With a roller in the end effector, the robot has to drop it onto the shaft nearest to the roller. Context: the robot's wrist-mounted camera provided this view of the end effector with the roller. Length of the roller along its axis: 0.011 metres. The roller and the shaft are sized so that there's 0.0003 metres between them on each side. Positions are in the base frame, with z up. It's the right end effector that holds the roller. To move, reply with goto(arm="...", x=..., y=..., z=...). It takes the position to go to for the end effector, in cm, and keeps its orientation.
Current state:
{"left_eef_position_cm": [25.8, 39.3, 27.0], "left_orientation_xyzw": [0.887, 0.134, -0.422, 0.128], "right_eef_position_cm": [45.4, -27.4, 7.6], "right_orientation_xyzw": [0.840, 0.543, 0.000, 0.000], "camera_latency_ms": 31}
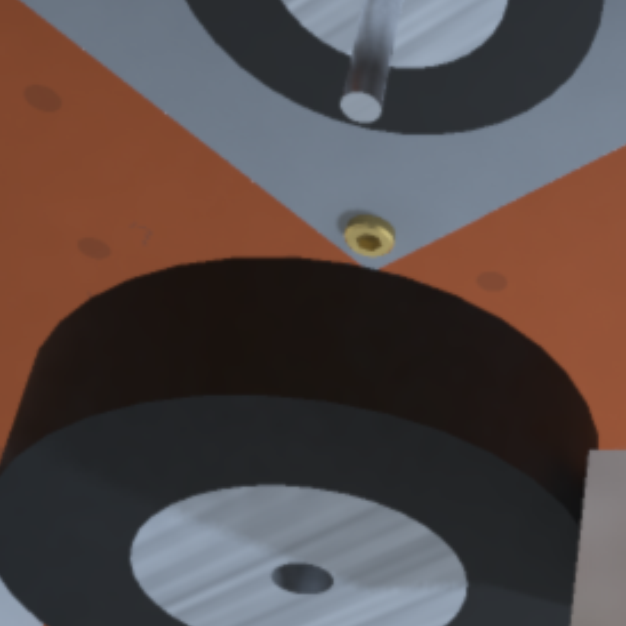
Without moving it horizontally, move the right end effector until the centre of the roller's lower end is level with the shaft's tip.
goto(arm="right", x=45.4, y=-27.4, z=4.5)
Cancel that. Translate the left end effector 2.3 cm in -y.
goto(arm="left", x=25.8, y=37.0, z=27.0)
